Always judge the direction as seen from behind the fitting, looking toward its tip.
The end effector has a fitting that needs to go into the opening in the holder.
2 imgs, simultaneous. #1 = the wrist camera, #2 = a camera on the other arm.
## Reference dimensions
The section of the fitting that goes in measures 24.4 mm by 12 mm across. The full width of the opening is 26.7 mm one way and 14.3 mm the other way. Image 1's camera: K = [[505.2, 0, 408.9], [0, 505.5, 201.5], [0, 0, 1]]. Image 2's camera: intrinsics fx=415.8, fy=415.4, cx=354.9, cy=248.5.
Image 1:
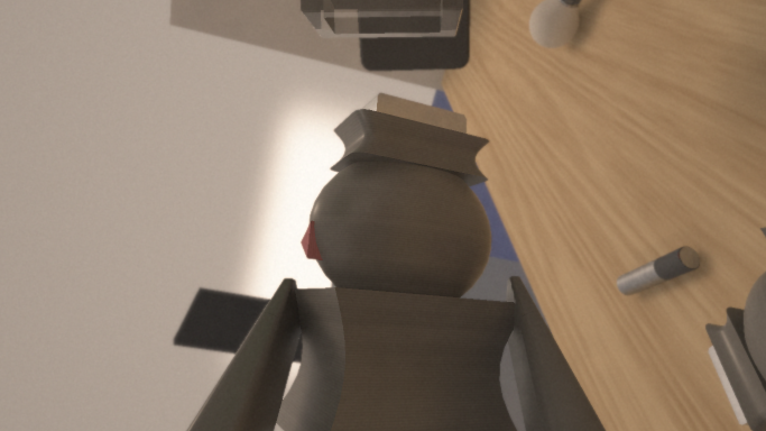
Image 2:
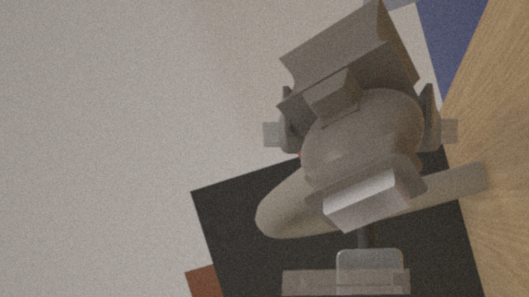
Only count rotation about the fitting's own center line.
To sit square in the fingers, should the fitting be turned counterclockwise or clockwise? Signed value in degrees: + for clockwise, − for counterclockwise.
-28
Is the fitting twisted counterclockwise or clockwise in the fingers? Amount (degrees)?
clockwise, 28°
